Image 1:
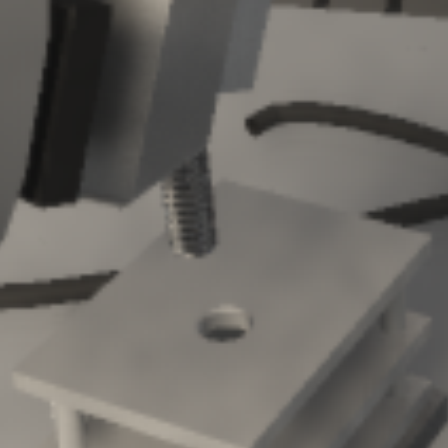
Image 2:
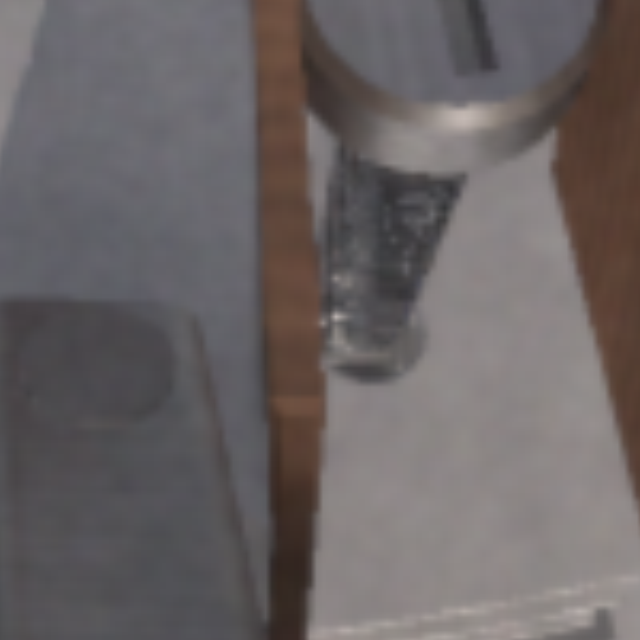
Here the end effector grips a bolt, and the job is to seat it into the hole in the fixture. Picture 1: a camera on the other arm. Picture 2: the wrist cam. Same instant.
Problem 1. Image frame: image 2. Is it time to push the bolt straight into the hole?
No. Tilt the bolt's upper end 2° left and 2° away from the camera, pivoting on its tip. Shift the bolt 1.3 mm right and 3.6 mm away from the camera. Then slide it straight in.
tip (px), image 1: (193, 244)
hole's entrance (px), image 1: (224, 323)
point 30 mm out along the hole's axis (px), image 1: (210, 172)
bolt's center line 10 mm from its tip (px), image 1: (187, 194)
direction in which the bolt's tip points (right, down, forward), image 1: [0.00, 0.78, 0.63]
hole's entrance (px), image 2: (370, 333)
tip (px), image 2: (358, 306)
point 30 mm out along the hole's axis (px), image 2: (395, 204)
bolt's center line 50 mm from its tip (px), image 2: (440, 19)
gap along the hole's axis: 17.3 mm
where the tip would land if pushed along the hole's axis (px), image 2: (347, 369)
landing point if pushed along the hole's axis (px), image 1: (202, 330)
